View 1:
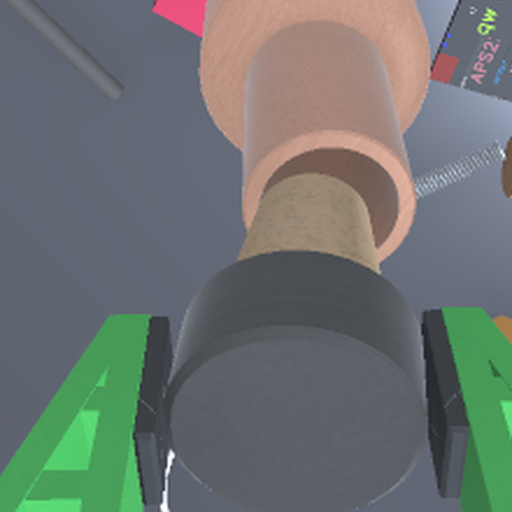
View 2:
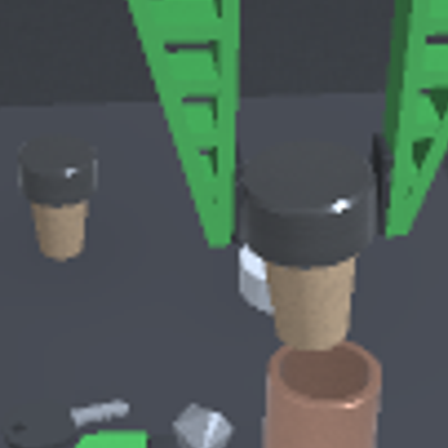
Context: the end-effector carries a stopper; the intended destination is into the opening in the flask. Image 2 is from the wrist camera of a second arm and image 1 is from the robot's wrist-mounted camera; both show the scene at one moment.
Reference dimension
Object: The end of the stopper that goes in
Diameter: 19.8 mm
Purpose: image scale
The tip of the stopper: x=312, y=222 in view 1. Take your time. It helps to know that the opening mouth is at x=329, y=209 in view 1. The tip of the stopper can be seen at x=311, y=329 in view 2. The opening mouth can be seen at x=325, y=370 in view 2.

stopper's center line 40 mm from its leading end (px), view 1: x=293, y=434
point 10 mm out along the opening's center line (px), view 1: x=333, y=248
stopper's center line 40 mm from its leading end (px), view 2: x=306, y=173
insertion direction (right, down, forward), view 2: [-0.06, 0.78, 0.62]
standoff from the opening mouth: 9.0 mm
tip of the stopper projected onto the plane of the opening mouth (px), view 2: x=309, y=361
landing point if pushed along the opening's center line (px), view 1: x=310, y=188
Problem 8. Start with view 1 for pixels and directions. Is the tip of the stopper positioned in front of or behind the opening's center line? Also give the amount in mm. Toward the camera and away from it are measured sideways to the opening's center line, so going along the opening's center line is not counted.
in front, 3.9 mm
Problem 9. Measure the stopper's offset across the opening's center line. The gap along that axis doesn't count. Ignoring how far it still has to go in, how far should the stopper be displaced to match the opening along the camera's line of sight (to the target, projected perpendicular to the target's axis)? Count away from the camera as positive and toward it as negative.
+3.9 mm
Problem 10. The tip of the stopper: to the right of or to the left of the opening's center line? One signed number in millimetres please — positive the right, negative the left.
-2.5
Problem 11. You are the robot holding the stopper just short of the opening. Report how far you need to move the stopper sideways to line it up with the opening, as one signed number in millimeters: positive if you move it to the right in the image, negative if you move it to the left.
+2.5 mm
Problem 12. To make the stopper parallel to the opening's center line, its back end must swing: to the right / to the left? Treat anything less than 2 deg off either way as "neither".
right
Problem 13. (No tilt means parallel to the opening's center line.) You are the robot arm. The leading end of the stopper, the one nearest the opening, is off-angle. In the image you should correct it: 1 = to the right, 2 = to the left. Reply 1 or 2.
2
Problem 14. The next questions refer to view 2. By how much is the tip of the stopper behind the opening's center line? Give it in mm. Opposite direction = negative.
2.9
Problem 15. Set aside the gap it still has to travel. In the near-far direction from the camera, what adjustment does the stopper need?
Move it nearer the camera.
